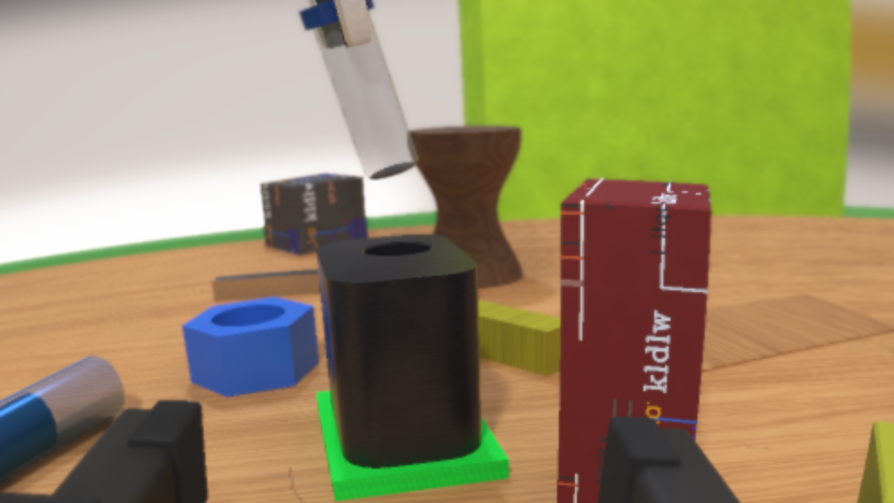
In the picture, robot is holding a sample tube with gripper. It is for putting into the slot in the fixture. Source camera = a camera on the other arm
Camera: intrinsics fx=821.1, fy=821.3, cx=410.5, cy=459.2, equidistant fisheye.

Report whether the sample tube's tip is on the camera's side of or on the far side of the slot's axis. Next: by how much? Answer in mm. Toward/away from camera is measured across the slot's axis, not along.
Unclear from this view: somewhere between 5.0 mm to the camera's side and 5.0 mm to the far side. A closer look or another angle would help.

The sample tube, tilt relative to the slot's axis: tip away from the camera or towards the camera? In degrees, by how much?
6.8 deg away

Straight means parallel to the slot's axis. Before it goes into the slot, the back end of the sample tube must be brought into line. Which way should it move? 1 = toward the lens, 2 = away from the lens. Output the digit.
2

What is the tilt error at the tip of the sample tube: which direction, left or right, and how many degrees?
Right, 14.5°

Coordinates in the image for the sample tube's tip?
(392, 170)

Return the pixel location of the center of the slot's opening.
(397, 248)

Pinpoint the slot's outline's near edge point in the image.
(398, 255)

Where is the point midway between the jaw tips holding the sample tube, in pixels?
(346, 45)

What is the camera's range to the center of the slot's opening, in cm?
21.1 cm

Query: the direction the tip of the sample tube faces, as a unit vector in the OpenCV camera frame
[0.30, 0.79, 0.53]

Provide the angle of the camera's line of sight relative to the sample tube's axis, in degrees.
77.4

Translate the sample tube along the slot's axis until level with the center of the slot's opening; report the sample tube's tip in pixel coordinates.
(397, 248)
